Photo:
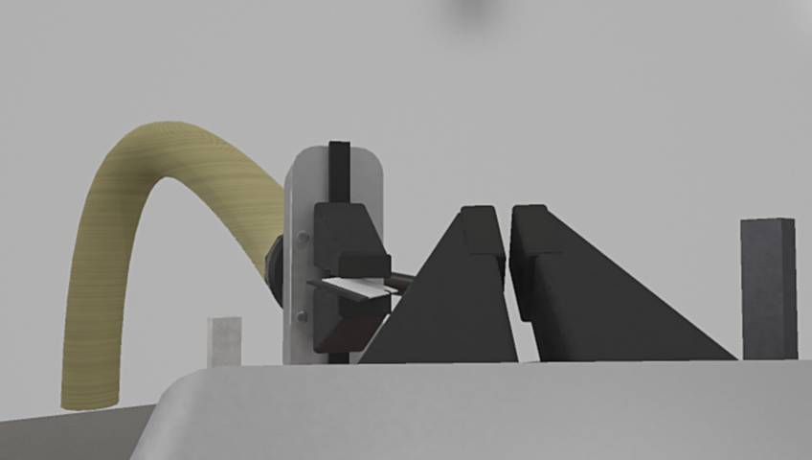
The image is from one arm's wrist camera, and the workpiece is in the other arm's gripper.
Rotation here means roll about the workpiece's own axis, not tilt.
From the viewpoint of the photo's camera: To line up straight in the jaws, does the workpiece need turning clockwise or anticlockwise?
anticlockwise
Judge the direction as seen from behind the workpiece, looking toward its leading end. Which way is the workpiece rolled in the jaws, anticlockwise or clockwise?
anticlockwise
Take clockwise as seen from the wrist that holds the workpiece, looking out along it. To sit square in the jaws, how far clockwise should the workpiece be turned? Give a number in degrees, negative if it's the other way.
+18
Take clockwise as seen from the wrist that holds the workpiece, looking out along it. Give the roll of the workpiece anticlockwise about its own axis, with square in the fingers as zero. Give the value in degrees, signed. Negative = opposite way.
+18
